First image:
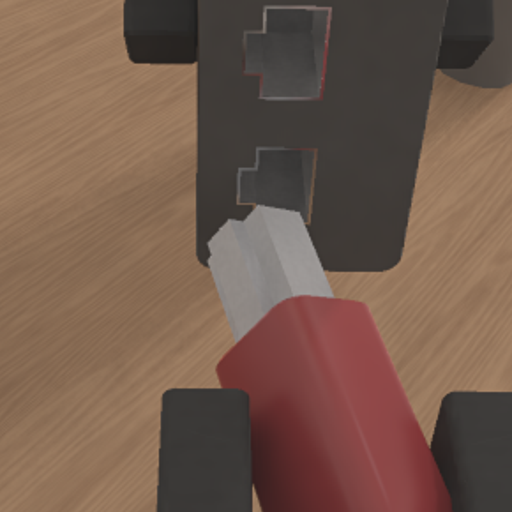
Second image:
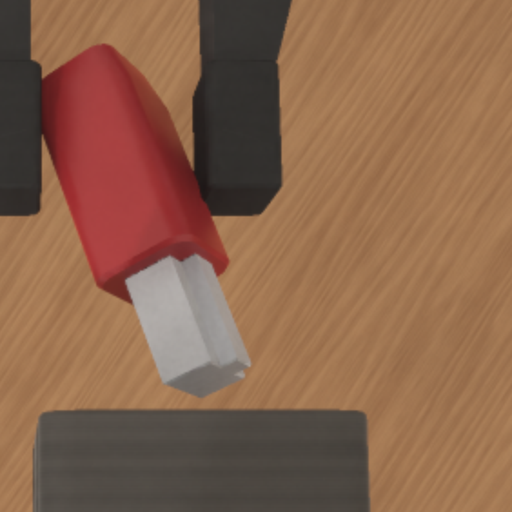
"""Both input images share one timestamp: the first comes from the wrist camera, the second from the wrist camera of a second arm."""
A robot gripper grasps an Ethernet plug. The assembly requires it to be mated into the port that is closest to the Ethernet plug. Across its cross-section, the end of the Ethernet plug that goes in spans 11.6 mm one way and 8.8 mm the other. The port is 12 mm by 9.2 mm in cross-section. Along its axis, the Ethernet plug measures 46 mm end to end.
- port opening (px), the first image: (284, 187)
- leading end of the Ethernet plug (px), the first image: (252, 235)
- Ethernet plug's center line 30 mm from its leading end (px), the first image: (333, 449)
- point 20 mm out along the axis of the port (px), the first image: (291, 295)
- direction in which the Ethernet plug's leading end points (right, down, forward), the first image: [-0.28, -0.80, 0.53]
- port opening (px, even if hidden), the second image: (174, 442)
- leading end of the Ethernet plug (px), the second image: (205, 381)
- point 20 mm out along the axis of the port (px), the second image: (171, 280)
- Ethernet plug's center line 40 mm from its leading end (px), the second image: (105, 118)
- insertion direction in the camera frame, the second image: [0.00, 0.99, -0.11]
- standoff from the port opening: 7.7 mm
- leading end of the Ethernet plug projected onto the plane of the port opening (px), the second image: (206, 443)
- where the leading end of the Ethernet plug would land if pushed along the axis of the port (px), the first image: (250, 196)

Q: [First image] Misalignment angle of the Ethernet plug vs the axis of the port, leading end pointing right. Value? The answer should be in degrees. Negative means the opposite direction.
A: -15

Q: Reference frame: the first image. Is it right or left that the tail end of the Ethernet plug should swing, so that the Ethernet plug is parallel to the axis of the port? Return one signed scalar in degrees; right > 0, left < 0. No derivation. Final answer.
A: -15

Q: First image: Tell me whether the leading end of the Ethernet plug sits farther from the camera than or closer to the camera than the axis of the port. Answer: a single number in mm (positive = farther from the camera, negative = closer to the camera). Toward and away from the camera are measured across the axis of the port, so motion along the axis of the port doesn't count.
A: 1.3

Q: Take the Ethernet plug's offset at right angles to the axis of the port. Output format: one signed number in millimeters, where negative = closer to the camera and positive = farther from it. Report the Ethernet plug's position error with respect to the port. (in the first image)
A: 1.3

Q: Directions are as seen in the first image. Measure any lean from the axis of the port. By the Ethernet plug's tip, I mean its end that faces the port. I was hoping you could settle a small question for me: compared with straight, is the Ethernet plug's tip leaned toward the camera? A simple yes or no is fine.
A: Yes

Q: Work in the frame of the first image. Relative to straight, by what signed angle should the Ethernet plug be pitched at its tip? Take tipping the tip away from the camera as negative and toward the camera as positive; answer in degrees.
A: -16°

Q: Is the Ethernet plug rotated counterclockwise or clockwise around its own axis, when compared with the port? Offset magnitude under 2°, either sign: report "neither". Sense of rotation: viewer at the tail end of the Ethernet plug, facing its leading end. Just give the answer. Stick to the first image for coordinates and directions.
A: clockwise

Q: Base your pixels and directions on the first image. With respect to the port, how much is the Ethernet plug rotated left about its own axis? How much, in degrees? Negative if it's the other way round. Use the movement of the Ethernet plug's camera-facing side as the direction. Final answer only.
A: -31

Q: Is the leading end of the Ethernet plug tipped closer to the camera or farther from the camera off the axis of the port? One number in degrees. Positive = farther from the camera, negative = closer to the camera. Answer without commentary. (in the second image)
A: -11
